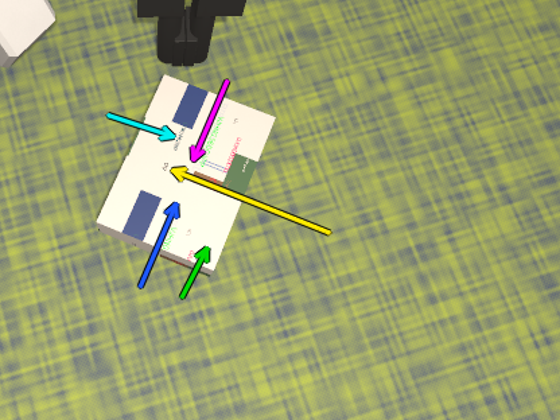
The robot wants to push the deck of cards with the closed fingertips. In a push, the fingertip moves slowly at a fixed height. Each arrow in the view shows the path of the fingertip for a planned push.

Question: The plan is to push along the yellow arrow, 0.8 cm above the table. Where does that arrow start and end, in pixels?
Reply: From (329, 232) to (173, 170)

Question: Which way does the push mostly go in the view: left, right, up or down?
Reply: left

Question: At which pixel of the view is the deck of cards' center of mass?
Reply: (186, 174)

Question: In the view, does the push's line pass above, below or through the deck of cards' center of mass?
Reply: Through it

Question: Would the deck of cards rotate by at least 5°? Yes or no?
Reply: No
